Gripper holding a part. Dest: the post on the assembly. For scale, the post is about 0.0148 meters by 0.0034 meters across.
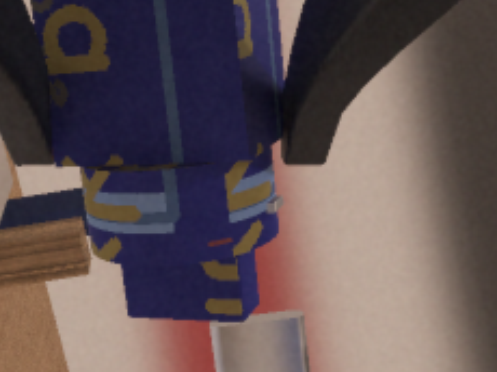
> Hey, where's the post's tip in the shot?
(256, 318)

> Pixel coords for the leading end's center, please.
(193, 311)

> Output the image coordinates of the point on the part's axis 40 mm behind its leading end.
(162, 53)

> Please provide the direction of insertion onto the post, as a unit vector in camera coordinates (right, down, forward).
[0.14, 0.97, 0.22]

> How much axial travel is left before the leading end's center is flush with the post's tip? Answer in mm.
2.7 mm

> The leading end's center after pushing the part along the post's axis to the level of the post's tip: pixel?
(195, 327)

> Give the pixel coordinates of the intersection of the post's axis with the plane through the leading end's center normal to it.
(254, 302)

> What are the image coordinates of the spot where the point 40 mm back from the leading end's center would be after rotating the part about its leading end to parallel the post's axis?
(157, 53)

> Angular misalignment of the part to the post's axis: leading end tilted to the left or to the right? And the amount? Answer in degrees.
Left, 1.1 deg

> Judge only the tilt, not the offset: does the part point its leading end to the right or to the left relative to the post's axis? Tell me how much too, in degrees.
Left, 1.1 deg

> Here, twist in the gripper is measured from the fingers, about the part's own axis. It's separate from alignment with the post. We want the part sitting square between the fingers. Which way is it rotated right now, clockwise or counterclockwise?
Right now it's rotated clockwise, by 21.9°.

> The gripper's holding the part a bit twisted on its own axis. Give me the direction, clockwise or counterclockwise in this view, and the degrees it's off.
Clockwise, 21.9°

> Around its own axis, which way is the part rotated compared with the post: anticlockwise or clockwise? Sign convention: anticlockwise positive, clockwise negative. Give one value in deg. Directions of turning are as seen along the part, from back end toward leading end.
-22.1

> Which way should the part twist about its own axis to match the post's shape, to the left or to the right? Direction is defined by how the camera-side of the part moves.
Right

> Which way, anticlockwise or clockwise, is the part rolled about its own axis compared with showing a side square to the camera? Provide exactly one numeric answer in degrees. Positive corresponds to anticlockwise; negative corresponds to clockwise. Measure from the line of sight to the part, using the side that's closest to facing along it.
-24.2
